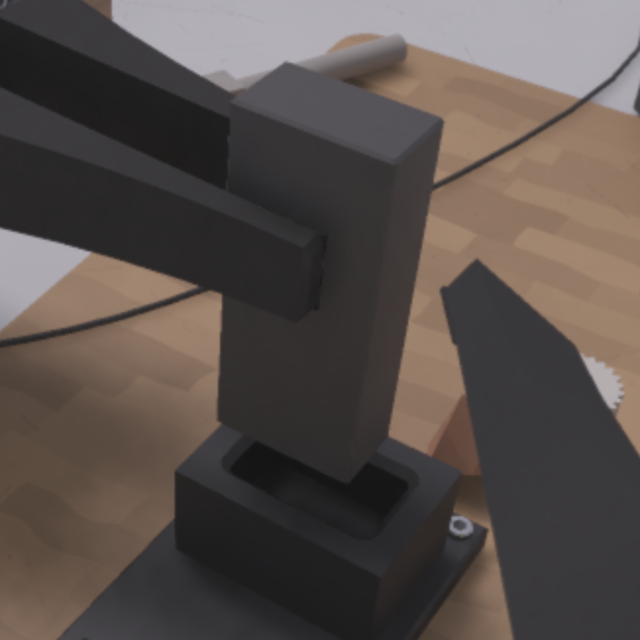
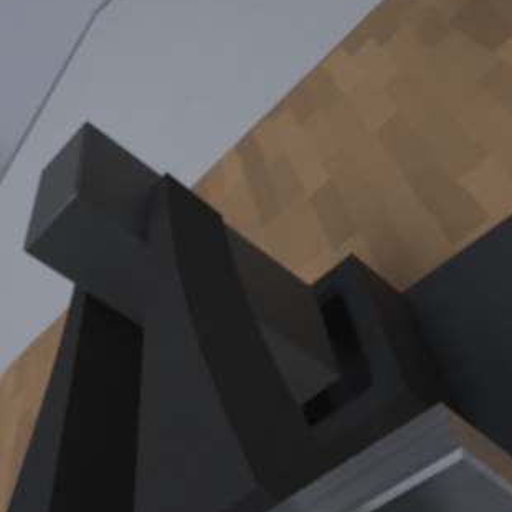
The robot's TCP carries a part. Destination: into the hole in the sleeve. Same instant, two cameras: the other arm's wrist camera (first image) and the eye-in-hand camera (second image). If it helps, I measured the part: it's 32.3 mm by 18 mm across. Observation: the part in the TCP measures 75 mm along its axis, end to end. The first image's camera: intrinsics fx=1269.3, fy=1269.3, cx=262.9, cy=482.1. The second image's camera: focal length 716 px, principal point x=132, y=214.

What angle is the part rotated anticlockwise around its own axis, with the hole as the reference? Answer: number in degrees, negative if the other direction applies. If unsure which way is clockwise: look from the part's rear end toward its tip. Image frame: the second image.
1
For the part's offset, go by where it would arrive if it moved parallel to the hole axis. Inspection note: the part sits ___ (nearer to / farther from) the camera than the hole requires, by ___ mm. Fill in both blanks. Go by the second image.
Nearer to, 5 mm
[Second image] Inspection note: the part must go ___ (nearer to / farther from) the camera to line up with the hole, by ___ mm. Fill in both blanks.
Farther from, 5 mm
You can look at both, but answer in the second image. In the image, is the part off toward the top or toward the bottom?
Bottom
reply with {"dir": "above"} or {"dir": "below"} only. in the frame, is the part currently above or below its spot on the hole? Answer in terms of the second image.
{"dir": "below"}
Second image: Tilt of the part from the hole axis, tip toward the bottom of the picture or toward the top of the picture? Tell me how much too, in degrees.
1 degree up
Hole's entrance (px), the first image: x=320, y=470
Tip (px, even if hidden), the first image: x=301, y=429
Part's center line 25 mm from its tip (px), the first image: x=312, y=337
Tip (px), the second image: x=299, y=349
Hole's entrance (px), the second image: x=320, y=352
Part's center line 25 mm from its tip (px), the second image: x=226, y=299
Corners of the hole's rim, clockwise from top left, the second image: x=280, y=329, x=336, y=287, x=369, y=381, x=302, y=426
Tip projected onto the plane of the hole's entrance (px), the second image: x=324, y=367
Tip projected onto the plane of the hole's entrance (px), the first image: x=298, y=460
